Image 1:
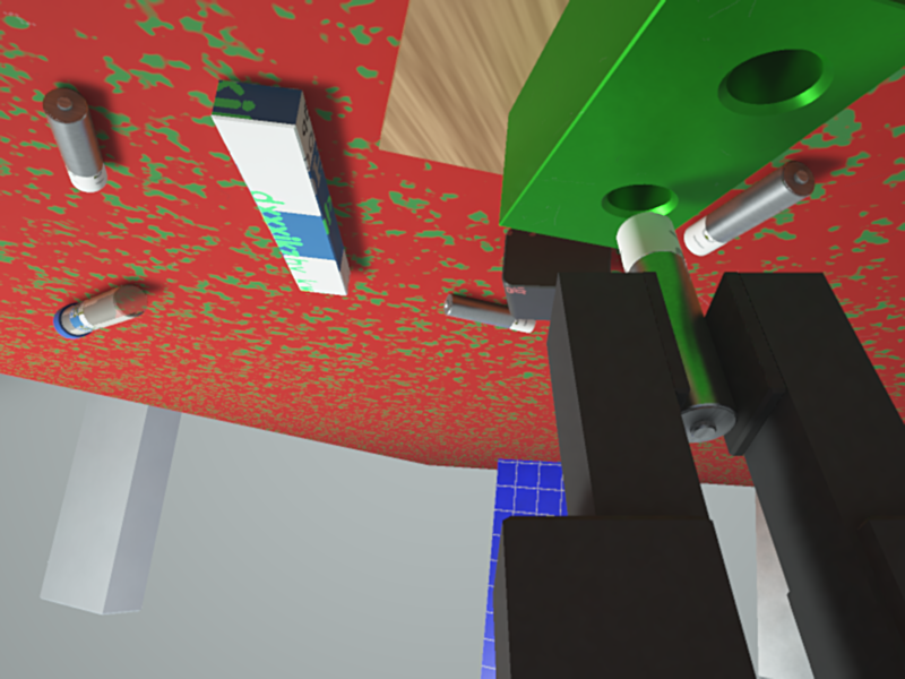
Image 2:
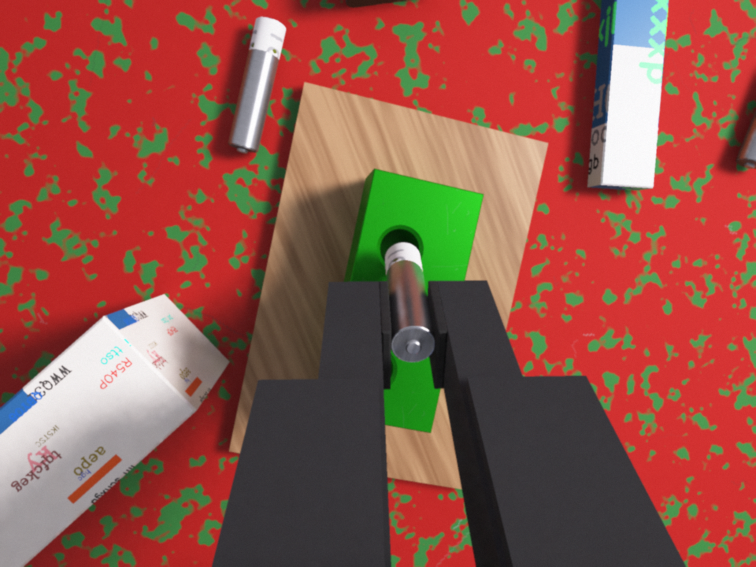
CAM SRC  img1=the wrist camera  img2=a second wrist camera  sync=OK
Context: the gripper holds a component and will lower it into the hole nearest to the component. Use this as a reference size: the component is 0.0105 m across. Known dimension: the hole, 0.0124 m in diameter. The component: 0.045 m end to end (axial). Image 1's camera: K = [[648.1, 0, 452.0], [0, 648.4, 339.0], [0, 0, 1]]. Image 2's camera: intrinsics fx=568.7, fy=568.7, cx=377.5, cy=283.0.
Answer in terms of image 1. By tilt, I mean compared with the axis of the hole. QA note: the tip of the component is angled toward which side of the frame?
Left

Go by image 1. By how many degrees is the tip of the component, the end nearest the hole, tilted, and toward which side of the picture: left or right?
11° to the left

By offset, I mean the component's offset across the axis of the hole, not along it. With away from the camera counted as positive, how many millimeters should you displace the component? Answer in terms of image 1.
2.4 mm

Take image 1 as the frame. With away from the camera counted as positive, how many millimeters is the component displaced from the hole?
-2.4 mm

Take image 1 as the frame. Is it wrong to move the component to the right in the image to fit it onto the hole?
Yes

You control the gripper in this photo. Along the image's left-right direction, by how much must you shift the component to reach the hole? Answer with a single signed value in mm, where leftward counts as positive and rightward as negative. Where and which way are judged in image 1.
+1.2 mm

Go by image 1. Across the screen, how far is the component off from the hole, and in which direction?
1.2 mm to the right

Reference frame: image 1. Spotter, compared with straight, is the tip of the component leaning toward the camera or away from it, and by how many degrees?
Away from the camera, 24°
